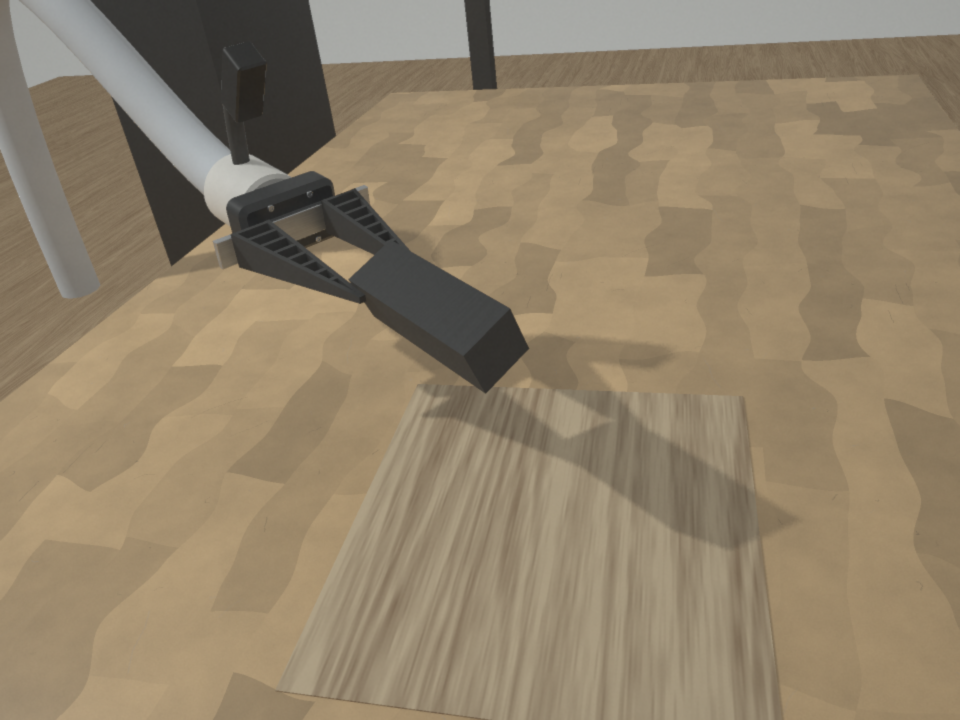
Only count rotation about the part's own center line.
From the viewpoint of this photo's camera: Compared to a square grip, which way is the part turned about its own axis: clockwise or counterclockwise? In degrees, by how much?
23 deg counterclockwise
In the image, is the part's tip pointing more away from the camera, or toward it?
toward
